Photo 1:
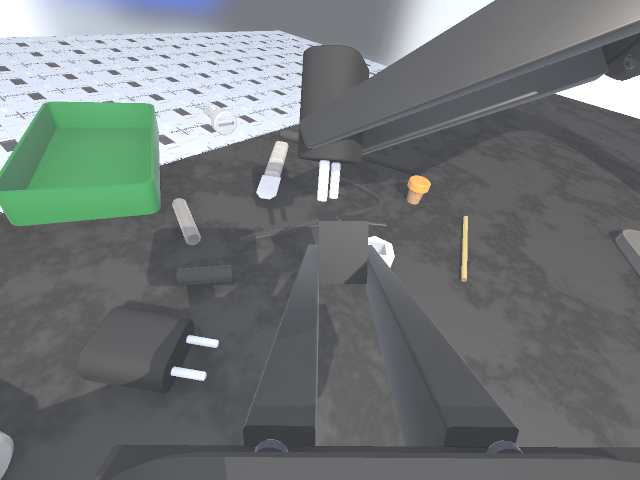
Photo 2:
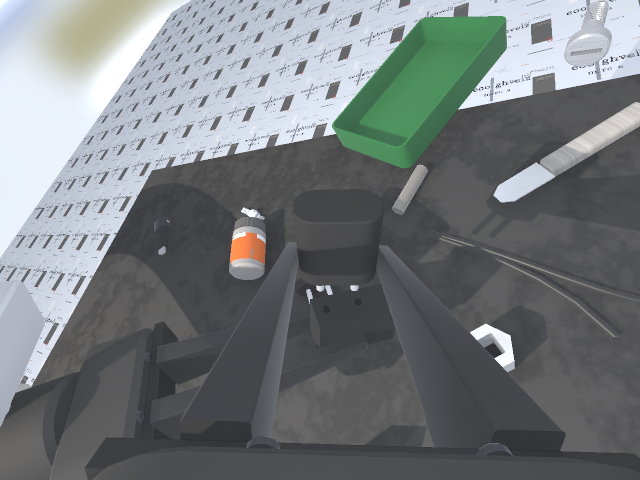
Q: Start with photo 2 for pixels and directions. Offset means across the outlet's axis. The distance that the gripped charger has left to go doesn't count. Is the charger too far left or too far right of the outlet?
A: left

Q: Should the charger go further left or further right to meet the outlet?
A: right

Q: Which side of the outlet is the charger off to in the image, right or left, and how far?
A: Left, 3.7 mm

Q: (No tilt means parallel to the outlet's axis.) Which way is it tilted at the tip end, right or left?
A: right

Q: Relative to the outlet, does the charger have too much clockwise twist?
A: Yes.

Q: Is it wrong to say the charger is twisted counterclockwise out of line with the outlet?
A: Yes

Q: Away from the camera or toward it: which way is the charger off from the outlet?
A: away

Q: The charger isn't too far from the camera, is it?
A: Yes, it is.

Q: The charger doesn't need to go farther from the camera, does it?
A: No, it doesn't.

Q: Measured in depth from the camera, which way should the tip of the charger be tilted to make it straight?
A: Toward the camera
